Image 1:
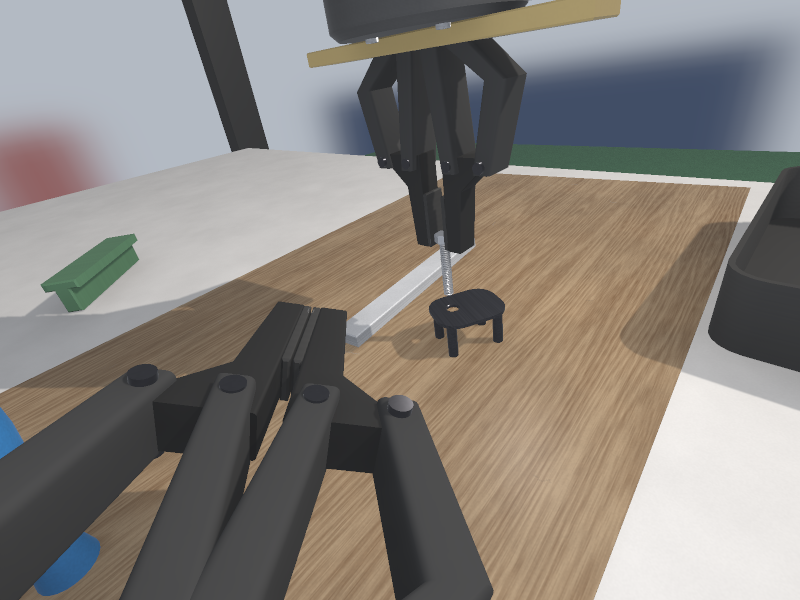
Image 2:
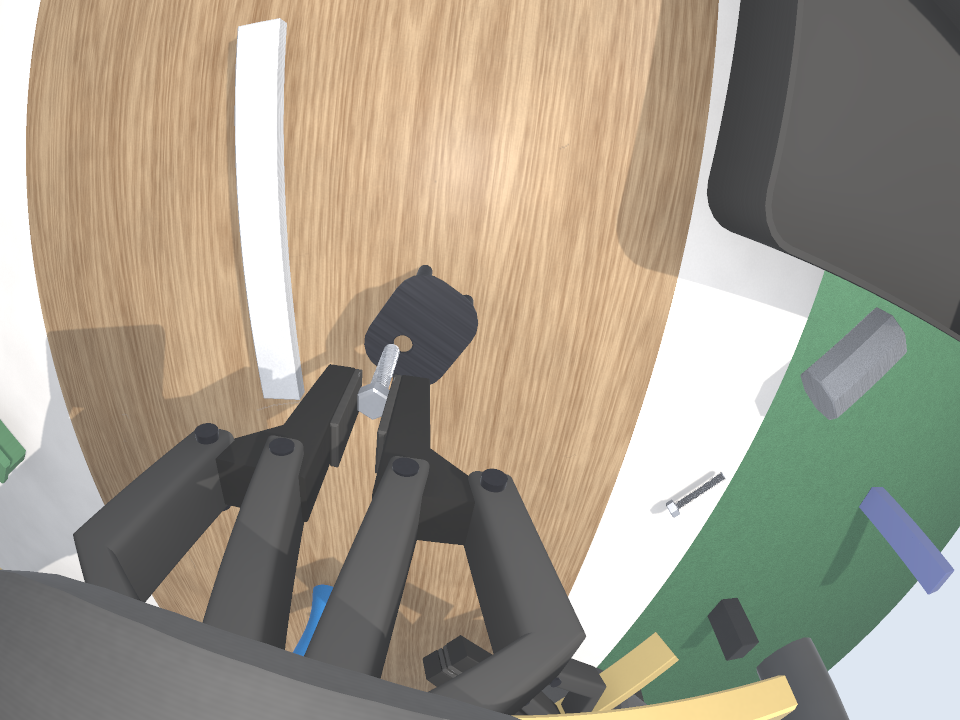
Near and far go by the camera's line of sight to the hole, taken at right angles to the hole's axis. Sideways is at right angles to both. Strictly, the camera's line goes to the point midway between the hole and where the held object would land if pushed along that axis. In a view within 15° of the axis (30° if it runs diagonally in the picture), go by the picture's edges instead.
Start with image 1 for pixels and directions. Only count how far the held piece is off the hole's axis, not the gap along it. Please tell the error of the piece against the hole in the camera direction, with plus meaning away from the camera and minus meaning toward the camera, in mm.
+2.2 mm

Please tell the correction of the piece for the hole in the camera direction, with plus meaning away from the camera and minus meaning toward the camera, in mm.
-2.2 mm

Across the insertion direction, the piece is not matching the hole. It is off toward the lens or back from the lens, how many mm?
Back from the lens, 2.2 mm.

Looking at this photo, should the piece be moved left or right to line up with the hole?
It should be moved right.

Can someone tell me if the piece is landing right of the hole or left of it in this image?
It's landing left of it.
